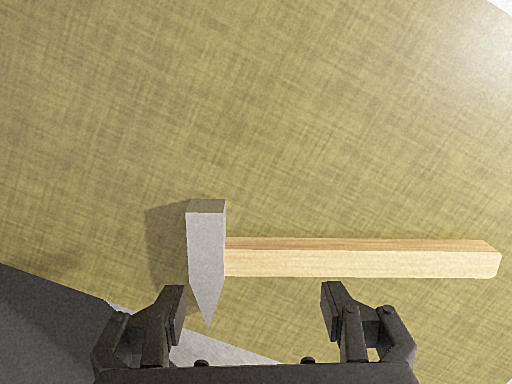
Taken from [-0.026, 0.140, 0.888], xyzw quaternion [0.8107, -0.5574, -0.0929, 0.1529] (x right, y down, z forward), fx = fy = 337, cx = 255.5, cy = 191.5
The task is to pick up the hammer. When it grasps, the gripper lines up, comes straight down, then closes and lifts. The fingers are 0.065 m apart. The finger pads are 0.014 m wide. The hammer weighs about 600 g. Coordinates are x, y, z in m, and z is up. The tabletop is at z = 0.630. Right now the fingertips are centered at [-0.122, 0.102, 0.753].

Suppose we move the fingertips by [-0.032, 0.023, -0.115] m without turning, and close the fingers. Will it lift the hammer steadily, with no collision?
Yes

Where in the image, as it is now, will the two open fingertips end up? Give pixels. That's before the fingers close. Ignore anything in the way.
[172, 229] and [251, 227]

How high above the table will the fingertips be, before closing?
0.009 m
